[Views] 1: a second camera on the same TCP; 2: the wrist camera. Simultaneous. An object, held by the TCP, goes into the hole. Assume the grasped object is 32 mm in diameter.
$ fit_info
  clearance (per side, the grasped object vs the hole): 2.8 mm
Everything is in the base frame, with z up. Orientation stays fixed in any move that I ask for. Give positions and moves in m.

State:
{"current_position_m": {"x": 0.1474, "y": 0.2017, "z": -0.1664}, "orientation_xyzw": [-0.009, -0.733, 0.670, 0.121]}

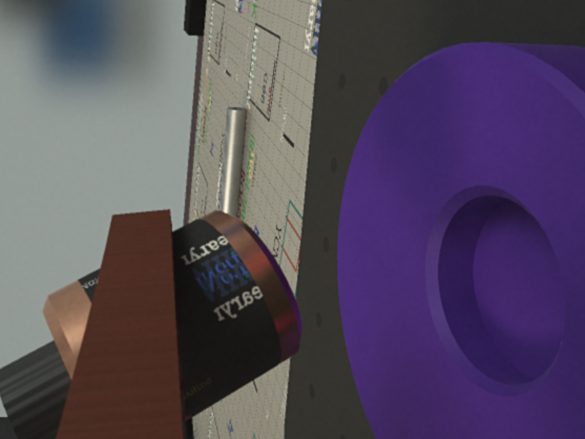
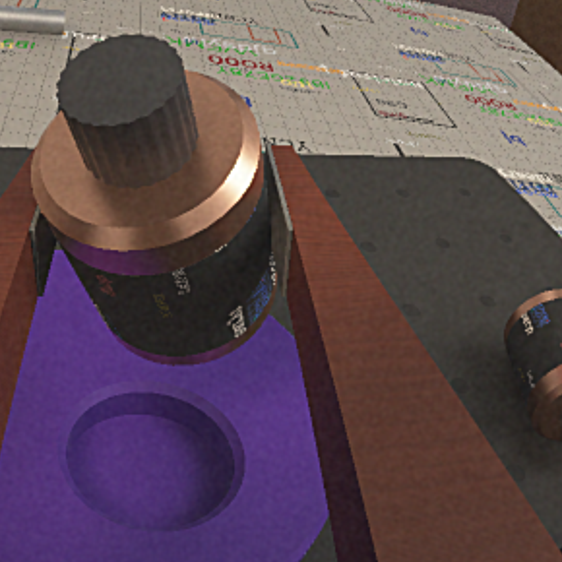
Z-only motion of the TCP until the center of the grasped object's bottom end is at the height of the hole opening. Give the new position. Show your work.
Now at {"x": 0.1474, "y": 0.2017, "z": -0.1664}
Move by {"x": 0.0000, "y": 0.0000, "z": -0.0461}
x: 0.1474 + 0.0000 = 0.1474
y: 0.2017 + 0.0000 = 0.2017
z: -0.1664 - 0.0461 = -0.2125
Final answer: {"x": 0.1474, "y": 0.2017, "z": -0.2125}
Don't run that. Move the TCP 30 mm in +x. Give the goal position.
{"x": 0.1774, "y": 0.2017, "z": -0.1664}
